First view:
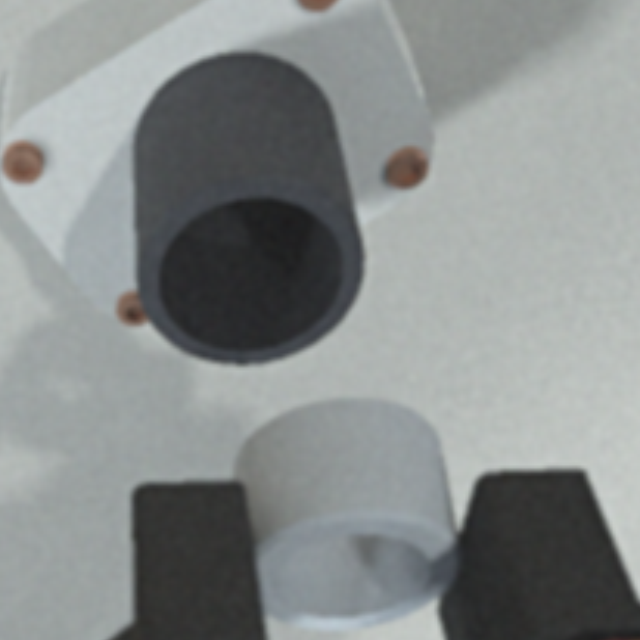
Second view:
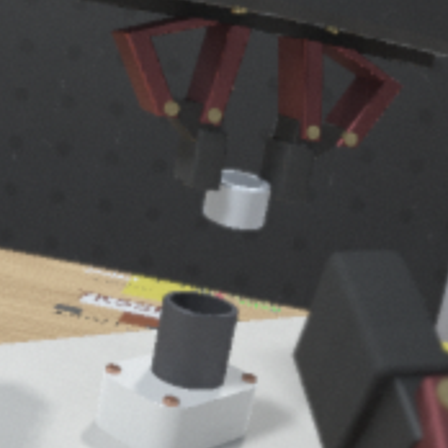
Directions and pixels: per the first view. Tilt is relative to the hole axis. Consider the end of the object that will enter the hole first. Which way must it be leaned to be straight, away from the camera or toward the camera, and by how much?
Away from the camera, 6°

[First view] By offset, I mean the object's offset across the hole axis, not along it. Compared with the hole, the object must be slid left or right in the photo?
Left

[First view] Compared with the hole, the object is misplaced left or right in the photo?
Right

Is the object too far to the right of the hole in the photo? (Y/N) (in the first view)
Y
